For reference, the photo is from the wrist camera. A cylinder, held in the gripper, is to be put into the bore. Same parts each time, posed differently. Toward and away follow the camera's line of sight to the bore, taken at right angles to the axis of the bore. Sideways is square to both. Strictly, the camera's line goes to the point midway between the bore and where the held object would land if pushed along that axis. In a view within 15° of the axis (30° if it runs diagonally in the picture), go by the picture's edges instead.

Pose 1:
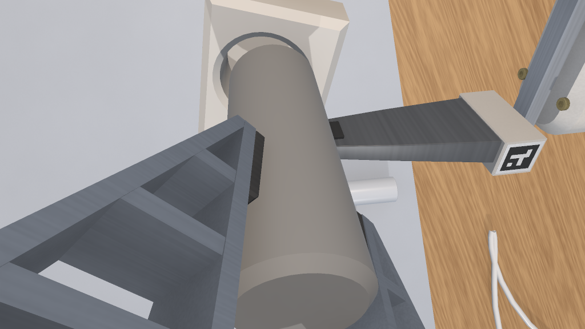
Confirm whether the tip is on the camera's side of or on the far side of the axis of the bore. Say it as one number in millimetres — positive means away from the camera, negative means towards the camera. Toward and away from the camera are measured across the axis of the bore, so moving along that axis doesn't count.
-1
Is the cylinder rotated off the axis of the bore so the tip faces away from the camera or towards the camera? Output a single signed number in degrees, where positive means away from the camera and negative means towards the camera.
-2
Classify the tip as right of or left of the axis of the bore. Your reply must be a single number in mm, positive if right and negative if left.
3

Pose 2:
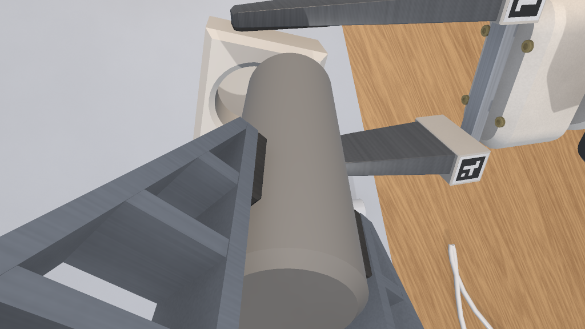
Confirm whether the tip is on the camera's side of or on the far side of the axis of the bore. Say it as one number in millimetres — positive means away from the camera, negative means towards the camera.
-8
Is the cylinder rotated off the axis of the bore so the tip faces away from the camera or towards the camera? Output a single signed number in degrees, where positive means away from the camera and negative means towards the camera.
-5
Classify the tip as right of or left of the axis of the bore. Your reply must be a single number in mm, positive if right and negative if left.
13

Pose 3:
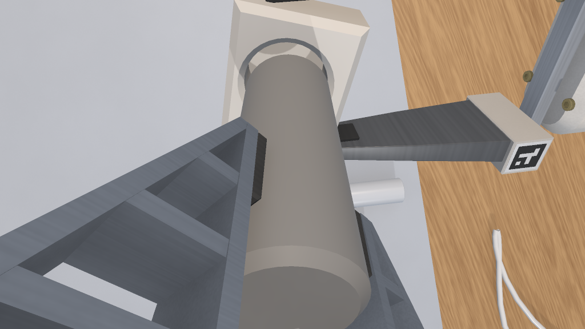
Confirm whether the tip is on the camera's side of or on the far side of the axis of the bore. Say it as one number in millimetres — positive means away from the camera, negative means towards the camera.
0
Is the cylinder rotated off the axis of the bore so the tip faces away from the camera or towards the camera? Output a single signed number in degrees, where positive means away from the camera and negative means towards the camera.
0
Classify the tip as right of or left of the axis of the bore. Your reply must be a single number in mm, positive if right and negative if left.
0

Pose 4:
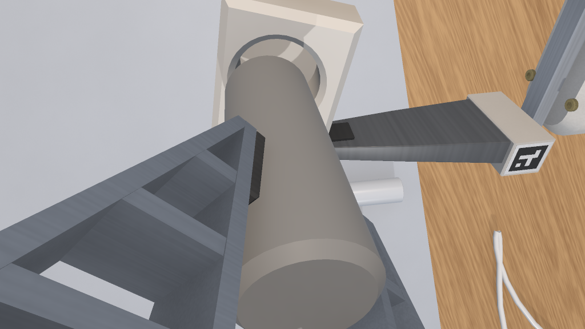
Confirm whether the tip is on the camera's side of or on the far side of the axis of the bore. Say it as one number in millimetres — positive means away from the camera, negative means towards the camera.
2
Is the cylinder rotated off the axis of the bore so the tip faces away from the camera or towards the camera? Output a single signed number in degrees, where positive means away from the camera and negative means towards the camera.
2
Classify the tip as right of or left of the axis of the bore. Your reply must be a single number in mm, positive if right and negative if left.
-3

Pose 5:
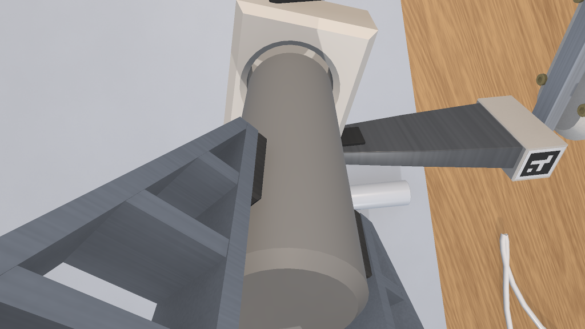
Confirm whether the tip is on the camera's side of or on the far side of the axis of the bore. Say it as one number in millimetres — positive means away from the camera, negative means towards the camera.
0
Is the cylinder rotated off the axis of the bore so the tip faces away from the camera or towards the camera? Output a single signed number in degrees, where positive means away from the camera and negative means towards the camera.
0
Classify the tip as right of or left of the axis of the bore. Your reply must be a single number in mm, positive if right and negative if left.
0

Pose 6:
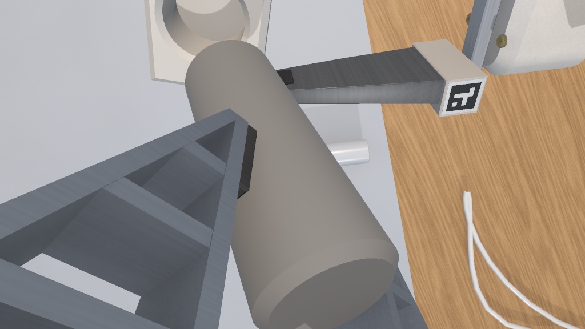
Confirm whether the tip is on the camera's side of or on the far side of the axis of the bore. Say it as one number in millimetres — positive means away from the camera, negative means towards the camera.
3
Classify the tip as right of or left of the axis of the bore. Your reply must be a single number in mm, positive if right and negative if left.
14
